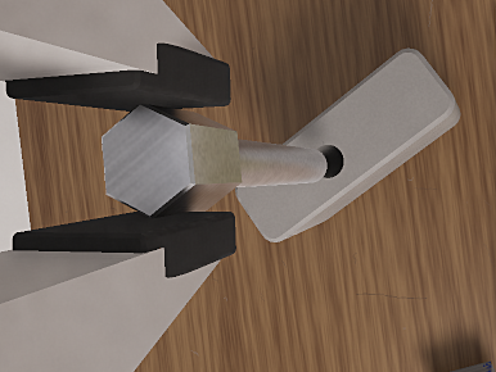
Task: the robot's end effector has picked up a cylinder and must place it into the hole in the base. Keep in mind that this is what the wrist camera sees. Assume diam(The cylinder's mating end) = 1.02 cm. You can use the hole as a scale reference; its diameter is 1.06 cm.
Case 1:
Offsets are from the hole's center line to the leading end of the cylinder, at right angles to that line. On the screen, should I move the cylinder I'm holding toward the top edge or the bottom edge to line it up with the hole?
top
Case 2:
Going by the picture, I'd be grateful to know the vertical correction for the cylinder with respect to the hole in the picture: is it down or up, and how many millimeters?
Up, 1.0 mm
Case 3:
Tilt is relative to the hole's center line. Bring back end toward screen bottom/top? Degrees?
Toward screen bottom, 2.2°
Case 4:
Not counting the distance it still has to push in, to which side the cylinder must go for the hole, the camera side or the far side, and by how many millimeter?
To the camera side, 2.0 mm.
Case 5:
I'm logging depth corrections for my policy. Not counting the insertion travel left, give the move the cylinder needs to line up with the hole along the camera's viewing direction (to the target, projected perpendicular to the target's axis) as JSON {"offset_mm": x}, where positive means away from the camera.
{"offset_mm": -2.0}
